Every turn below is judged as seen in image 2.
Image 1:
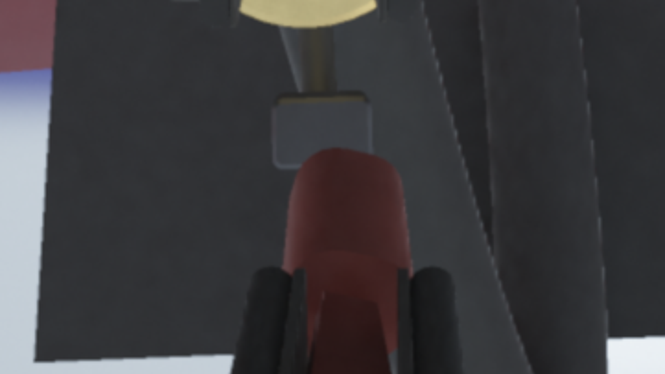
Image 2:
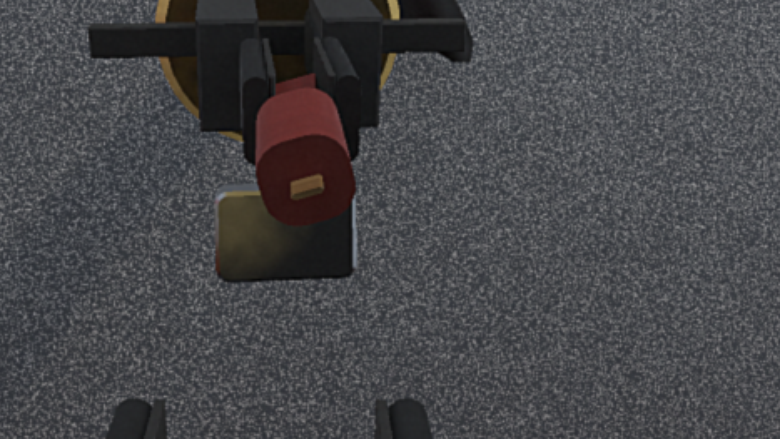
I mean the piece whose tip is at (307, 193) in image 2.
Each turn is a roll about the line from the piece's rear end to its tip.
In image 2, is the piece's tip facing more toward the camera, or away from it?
toward

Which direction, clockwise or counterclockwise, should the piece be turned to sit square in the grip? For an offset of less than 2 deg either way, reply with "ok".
clockwise
